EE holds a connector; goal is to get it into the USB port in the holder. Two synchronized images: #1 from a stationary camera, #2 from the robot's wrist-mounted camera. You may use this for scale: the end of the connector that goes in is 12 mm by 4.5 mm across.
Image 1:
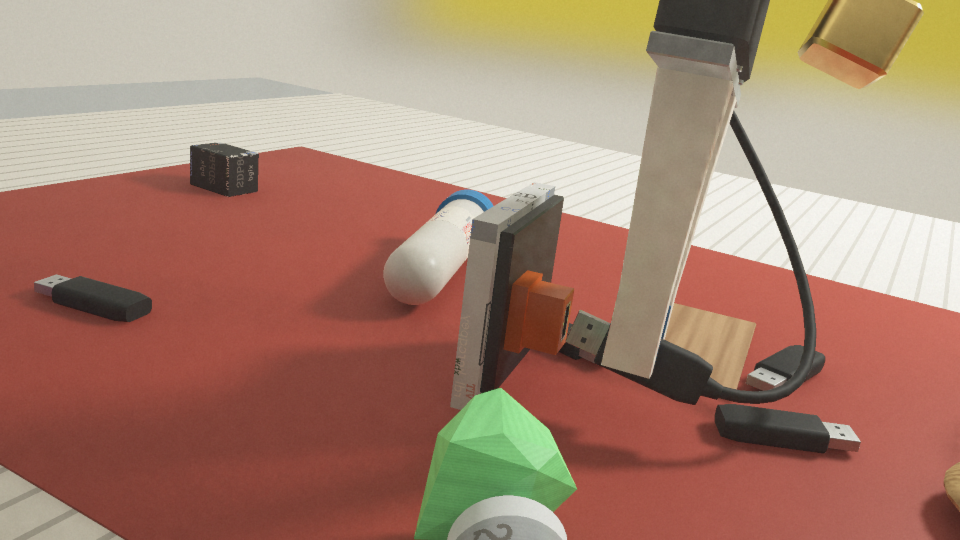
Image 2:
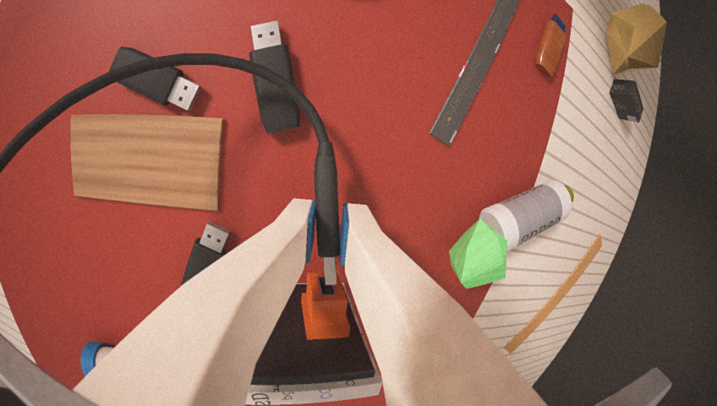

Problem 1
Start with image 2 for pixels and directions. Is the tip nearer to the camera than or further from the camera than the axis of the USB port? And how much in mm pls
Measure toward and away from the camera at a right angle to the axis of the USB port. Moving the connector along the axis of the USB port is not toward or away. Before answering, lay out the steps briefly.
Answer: Image 2: tip at (331, 279), USB port at (326, 285)
Image 1: tip at (572, 325), USB port at (565, 321)
Let g be the gap along the axis, d the offset away from image 2's camera, and s the offset to the right in image 2
s ≈ 1.8 mm
In image 2 it looks 2.7 mm out along the axis: 0.82 g + 0.57 d - 0.01 s = 2.7
In image 1 it looks 0.7 mm across the axis (down is positive): 0.99 d + 0.17 s = 0.7
Solving: g = 3.0 mm, d = 0.4 mm
=> Further, 0.4 mm

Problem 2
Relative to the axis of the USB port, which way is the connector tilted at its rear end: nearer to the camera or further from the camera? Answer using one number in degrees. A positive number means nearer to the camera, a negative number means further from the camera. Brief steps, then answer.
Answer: If it were straight, the connector would be seen about 56° from end-on
It's seen about 69° from end-on
Its rear end leans 69 - 56 = 13° further from the camera, so its tip points nearer to the camera
=> -13

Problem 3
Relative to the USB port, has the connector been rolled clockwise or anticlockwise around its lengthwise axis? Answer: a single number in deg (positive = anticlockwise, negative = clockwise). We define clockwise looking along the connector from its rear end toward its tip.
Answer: -11

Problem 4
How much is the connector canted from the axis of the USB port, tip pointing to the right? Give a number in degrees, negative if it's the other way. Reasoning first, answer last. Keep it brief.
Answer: Tip at (331, 279)
30 mm back along its center line: (327, 207)
If it were straight, that would be at (338, 211)
The difference has a component of 11.1 px to the left
At about 2.63 px/mm, that's 11.1 / 2.63 = 4.2 mm
Its rear end leans asin(4.2 / 30) = 8° that way, so its tip points to the right
=> 8
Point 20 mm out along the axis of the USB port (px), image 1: (620, 335)
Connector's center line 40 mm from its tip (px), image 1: (677, 373)
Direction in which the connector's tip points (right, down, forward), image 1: [-0.90, -0.41, 0.12]
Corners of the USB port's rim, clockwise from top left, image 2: (318, 277), (329, 277), (334, 294), (322, 294)
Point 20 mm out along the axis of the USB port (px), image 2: (329, 243)
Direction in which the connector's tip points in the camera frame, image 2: [0.03, 1.00, 0.09]
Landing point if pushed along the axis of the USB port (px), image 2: (330, 285)
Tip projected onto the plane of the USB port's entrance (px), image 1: (564, 323)
